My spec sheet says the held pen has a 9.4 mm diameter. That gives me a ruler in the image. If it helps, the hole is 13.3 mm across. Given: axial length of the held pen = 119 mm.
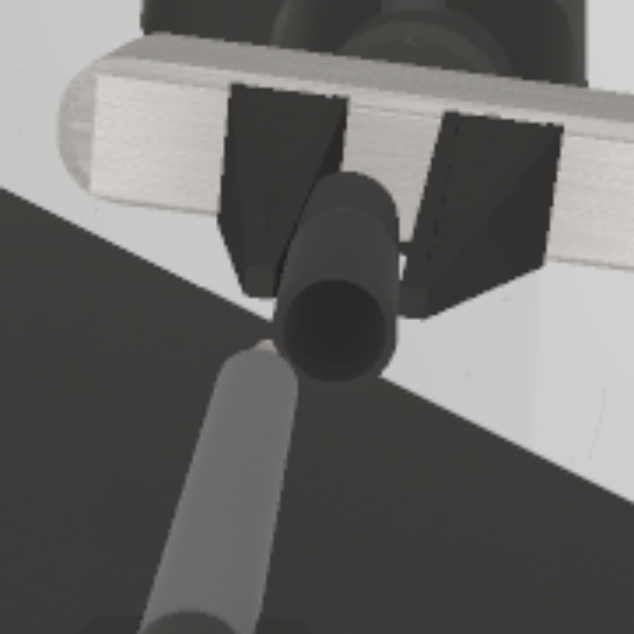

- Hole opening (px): (334, 331)
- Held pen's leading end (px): (268, 342)
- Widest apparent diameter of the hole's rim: 105 px
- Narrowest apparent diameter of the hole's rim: 102 px
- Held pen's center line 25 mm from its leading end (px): (255, 394)
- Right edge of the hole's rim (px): (386, 331)
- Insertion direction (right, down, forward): [0.01, -0.37, 0.93]
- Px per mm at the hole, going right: 7.9
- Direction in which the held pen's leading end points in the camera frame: [0.01, -0.37, 0.93]

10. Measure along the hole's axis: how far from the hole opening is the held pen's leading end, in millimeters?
Can't tell exactly when looking along the axis: roughly 0 to 17 mm. A look from the side would help.
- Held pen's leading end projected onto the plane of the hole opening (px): (270, 333)
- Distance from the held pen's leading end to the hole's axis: 8.1 mm
